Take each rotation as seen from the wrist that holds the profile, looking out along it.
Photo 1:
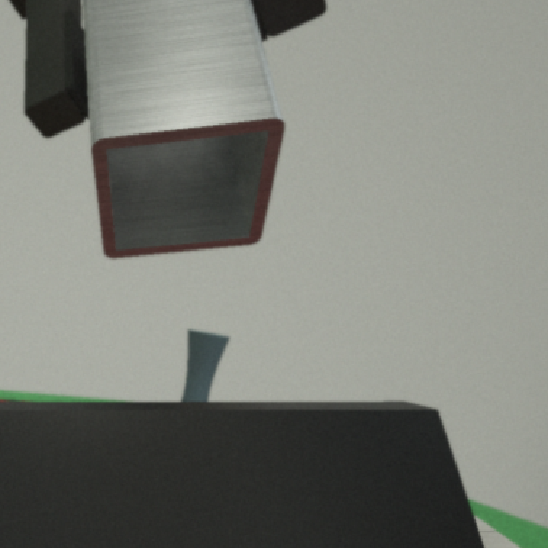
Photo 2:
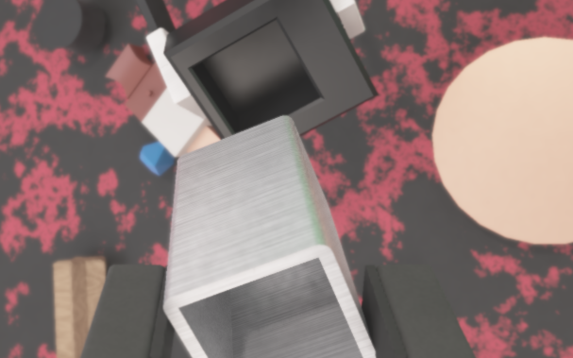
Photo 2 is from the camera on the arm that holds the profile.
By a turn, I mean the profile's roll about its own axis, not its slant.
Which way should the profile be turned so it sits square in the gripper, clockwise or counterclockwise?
Clockwise
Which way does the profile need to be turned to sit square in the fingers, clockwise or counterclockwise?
Clockwise
